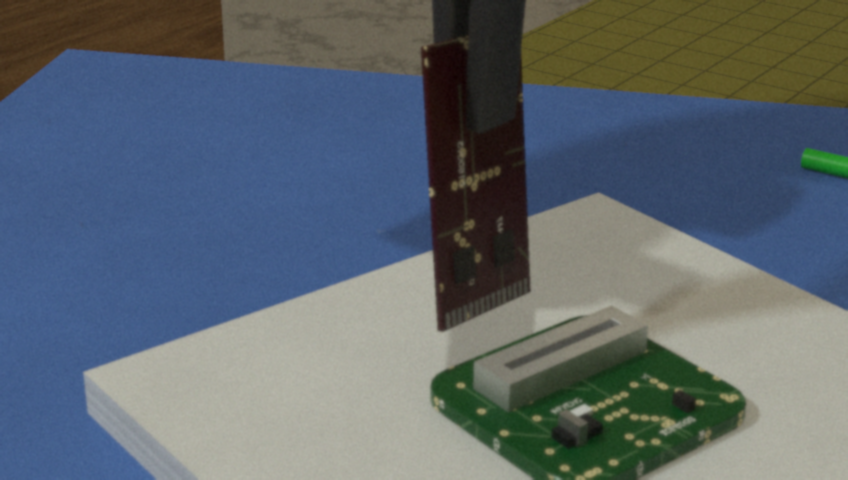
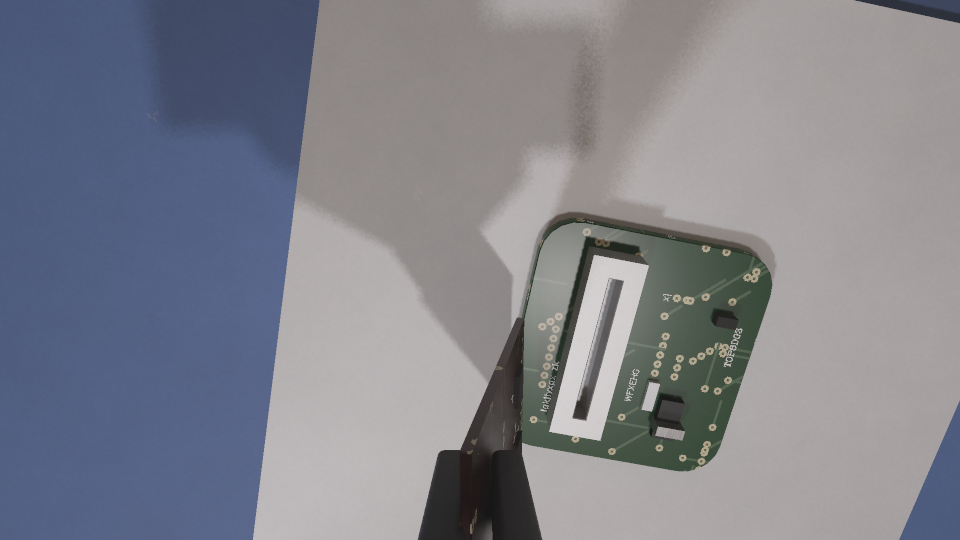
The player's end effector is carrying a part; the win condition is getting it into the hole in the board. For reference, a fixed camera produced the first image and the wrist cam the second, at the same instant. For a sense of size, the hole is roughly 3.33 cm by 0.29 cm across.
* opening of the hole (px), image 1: (563, 343)
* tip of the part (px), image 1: (485, 311)
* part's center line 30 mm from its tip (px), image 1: (479, 183)
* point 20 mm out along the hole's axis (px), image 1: (567, 264)
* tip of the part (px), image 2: (519, 389)
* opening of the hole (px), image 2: (597, 351)
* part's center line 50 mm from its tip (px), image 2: (481, 513)
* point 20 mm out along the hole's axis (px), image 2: (613, 393)
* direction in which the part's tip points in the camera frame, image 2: [0.16, -0.20, 0.97]
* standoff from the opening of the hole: 4.6 mm
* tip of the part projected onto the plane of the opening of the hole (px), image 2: (518, 380)
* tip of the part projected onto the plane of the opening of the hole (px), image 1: (485, 329)
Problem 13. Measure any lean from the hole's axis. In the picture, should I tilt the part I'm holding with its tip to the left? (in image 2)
Yes
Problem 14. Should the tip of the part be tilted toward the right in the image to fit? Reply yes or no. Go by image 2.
no
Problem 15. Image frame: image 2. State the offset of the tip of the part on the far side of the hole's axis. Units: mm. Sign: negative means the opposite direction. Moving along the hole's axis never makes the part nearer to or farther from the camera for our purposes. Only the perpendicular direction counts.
2.3
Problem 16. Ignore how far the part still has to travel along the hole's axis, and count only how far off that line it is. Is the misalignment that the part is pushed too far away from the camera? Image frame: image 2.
Yes
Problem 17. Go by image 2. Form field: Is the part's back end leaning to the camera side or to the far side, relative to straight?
The back end leans 7.4° to the camera side.
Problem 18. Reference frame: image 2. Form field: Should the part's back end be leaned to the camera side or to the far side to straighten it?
The back end should be leaned 7.4° to the far side.
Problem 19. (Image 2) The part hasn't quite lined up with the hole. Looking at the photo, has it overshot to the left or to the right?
It has overshot to the left.
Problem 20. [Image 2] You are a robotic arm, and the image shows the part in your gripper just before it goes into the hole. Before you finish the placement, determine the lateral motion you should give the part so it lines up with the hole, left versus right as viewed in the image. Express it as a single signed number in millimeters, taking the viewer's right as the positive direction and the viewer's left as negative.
+18.2 mm
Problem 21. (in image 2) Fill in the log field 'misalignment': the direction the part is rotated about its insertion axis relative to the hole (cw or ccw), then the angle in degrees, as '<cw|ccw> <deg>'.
ccw 11.2
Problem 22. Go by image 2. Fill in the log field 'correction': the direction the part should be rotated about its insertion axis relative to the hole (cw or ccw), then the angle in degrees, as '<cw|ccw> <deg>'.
cw 11.2
